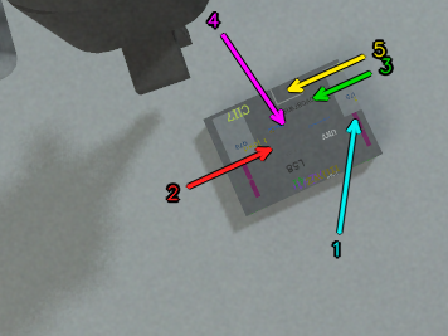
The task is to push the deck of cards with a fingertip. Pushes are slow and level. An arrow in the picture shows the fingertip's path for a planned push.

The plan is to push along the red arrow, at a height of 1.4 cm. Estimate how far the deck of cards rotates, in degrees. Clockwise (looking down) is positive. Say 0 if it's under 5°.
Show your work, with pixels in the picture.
The push goes from (188, 186) to (269, 149).
In the picture, it goes mostly right.
The center of mass is at (292, 138).
The push's line passes through the center of mass.
Pushing right, through the center of mass, slides it with almost no turn.
Answer: 0
